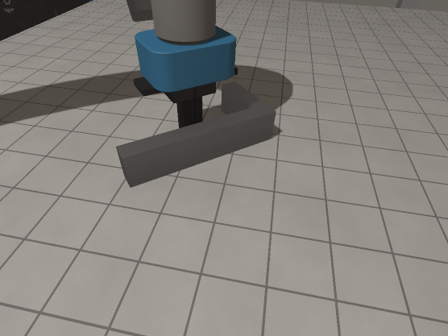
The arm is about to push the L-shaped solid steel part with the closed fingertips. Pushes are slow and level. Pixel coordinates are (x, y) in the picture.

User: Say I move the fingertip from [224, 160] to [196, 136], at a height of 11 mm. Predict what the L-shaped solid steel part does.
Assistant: It slides, and turns clockwise by about 20° (seen from above).
